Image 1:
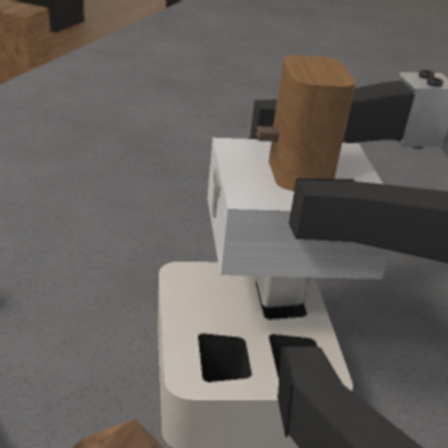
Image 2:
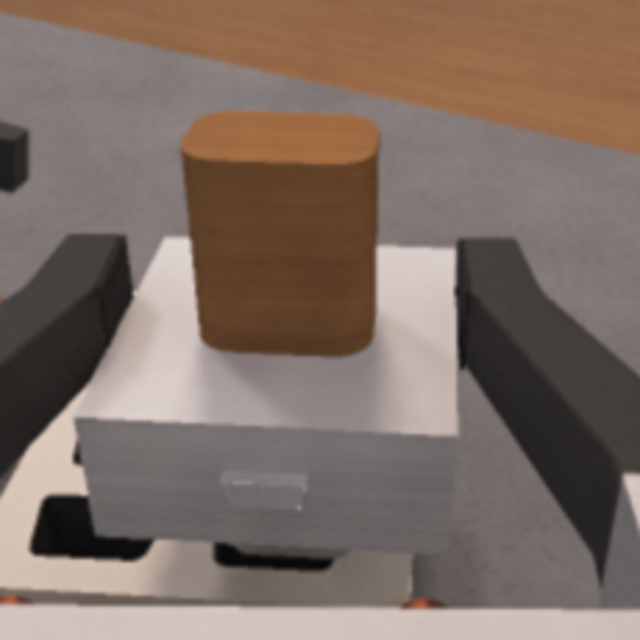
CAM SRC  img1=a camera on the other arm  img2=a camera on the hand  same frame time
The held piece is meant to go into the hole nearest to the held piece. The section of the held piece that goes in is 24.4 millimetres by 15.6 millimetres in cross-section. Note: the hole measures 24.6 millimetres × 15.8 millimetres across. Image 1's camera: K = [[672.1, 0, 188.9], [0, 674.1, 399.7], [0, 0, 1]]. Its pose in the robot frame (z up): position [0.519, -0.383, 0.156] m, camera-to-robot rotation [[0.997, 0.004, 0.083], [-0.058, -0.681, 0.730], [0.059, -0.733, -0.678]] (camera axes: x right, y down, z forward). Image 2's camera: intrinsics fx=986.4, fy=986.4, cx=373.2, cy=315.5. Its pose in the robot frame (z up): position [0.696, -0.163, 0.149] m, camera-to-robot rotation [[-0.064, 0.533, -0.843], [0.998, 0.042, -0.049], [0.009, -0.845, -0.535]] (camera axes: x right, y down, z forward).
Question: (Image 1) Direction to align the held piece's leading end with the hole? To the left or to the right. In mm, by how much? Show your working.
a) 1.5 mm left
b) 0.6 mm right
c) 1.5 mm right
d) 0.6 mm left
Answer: Tip at (278, 288), hole at (281, 299)
Gap along the axis ≈ 2.3 mm
Pushed straight in, it lands at (278, 293)
Its miss has a component of 4.3 px to the left
Scale that way ≈ 2.82 px/mm
Offset = 4.3 / 2.82 = 1.5 mm
Answer: c
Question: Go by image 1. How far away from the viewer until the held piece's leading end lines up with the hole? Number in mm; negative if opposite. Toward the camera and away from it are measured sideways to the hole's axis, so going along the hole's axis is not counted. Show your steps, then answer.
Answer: Image 1: tip at (278, 288), hole at (281, 299)
Image 2: tip at (297, 525), hole at (277, 536)
Let g be the gap along the axis, d the offset away from image 1's camera, and s the offset to the right in image 1
s ≈ -1.5 mm
In image 1 it looks 3.7 mm out along the axis: 0.84 g + 0.55 d = 3.7
In image 2 it looks 3.6 mm across the axis (right is positive): 0.9 d - 0.43 s = 3.6
Solving: g = 2.3 mm, d = 3.3 mm
Answer: -3.3
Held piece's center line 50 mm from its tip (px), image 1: (304, 149)
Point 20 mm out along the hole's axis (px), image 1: (290, 249)
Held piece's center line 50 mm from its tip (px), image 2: (287, 280)
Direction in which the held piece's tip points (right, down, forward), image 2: [-0.01, 0.84, 0.54]
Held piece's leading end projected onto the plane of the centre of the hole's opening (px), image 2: (297, 534)
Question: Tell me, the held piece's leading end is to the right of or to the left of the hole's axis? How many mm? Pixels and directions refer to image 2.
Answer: Right, 3.6 mm
